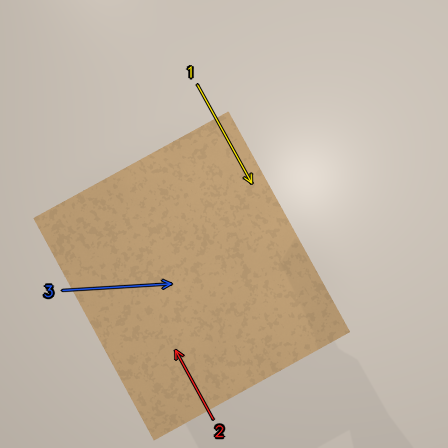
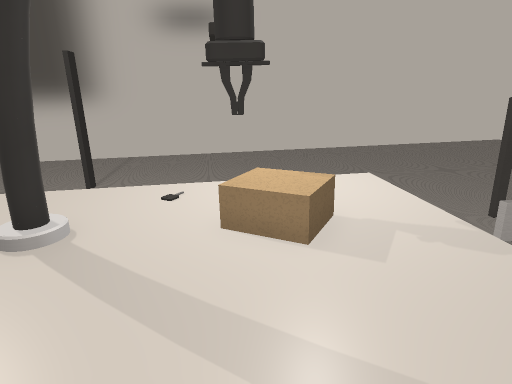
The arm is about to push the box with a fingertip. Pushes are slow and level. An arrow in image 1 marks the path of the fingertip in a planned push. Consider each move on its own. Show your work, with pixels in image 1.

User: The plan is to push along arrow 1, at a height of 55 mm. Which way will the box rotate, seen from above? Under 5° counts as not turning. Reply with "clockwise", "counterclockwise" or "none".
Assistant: Center of mass: (196, 267)
Path: (197, 84) to (251, 182)
Looking along the push, its line passes 53 mm left of the center of mass.
Pushing on the left turns it clockwise.
Answer: clockwise

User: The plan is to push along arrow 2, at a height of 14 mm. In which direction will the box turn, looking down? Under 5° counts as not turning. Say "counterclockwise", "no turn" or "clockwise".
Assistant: Center of mass: (196, 267)
Path: (213, 419) to (175, 350)
Looking along the push, its line passes 43 mm left of the center of mass.
Pushing on the left turns it clockwise.
Answer: clockwise
